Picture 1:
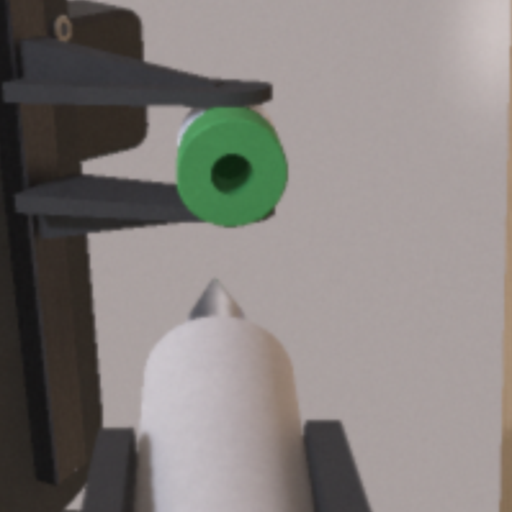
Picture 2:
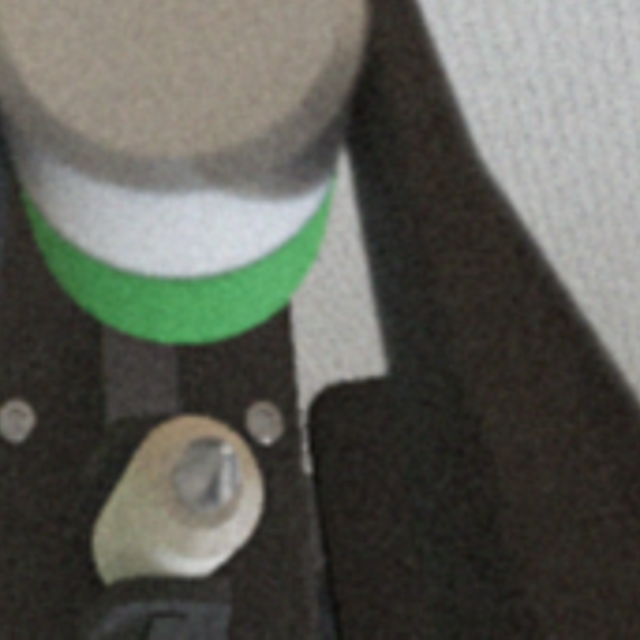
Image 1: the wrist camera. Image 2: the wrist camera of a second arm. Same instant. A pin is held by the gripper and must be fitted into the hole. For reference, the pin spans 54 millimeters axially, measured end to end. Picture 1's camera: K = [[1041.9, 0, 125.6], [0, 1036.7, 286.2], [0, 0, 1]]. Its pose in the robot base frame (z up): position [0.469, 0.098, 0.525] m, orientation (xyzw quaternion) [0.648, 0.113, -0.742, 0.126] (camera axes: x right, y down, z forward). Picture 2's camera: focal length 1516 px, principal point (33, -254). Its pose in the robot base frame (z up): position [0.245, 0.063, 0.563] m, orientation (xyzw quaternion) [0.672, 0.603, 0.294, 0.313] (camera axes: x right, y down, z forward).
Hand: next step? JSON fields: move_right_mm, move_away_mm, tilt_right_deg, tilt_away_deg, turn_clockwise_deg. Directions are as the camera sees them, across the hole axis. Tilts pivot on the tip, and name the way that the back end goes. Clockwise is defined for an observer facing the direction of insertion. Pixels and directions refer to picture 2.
{"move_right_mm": -3.0, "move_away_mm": 3.1, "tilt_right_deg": 9, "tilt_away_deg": 1, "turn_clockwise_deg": 0}

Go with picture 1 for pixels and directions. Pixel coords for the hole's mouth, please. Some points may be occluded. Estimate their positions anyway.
(231, 174)

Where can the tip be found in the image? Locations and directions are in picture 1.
(215, 281)

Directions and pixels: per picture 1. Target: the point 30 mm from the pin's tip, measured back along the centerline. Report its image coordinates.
(222, 492)

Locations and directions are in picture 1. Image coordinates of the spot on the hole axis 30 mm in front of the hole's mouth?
(240, 235)

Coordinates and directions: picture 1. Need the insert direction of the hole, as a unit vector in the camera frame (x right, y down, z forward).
[0.06, -0.34, 0.94]

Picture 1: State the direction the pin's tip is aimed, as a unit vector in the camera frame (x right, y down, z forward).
[0.06, -0.48, 0.88]

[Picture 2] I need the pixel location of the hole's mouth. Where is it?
(178, 190)

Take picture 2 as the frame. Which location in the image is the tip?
(226, 449)

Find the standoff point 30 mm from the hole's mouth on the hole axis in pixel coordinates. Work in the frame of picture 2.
(185, 333)

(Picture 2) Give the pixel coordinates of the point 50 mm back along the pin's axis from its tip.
(149, 543)

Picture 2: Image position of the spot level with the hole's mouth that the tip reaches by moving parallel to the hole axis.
(235, 250)

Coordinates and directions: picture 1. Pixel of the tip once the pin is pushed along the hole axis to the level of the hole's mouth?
(208, 156)
